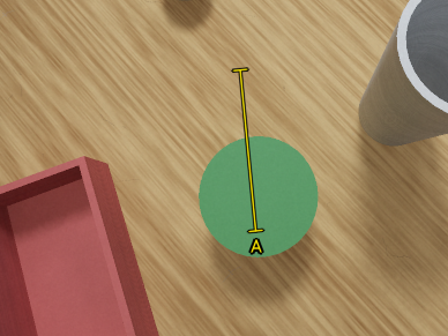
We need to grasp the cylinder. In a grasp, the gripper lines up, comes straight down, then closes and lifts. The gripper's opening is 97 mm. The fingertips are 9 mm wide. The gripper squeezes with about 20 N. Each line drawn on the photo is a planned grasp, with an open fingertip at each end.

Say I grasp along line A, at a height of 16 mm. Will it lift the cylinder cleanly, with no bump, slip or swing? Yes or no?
No
